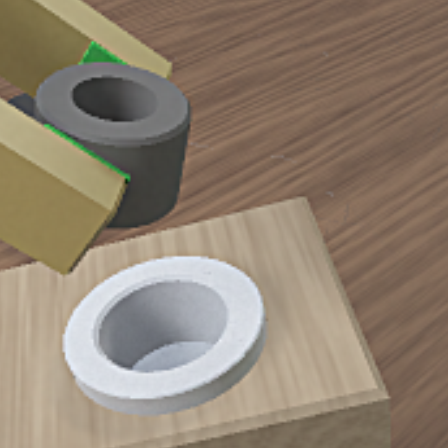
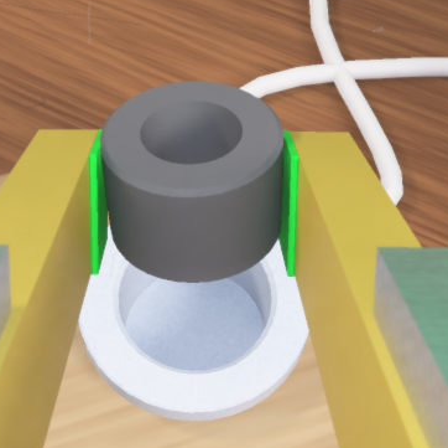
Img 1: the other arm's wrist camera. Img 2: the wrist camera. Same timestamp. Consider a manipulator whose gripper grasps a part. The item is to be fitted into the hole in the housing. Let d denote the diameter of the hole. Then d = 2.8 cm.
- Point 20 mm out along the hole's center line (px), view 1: (138, 245)
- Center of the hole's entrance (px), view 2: (195, 294)
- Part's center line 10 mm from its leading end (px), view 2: (193, 169)
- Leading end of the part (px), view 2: (196, 219)
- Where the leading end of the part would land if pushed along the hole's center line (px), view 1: (150, 320)
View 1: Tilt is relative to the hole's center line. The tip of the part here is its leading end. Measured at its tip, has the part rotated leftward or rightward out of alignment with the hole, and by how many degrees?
Leftward, 19°
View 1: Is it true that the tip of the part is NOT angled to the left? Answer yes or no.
no
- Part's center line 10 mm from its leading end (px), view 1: (111, 135)
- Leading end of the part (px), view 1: (107, 185)
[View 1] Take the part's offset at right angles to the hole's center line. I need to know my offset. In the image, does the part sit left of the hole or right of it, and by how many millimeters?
Left of it, 2.1 mm
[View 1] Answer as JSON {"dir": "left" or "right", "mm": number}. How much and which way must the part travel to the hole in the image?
{"dir": "right", "mm": 2.1}
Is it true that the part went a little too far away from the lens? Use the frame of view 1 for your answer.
Yes
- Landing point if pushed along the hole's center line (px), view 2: (195, 306)
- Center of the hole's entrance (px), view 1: (161, 320)
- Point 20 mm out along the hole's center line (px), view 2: (195, 246)
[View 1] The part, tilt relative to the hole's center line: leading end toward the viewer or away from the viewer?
Away
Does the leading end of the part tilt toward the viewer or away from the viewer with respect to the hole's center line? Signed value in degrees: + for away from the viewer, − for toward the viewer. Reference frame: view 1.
6
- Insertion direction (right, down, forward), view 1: [0.21, 0.66, 0.72]
